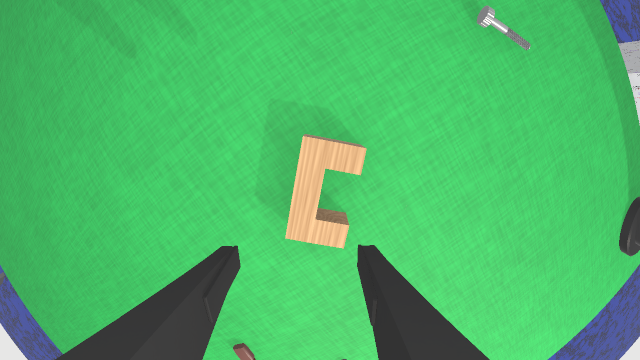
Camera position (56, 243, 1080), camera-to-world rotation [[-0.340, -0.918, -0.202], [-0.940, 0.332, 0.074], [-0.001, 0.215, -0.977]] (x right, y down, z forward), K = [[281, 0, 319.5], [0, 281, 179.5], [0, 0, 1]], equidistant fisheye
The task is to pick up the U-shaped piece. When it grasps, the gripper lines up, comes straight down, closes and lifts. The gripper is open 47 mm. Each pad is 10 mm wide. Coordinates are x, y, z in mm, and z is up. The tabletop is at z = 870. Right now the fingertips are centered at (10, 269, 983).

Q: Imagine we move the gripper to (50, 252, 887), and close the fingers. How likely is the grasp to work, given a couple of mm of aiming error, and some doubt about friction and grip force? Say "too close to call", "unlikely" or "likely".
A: unlikely
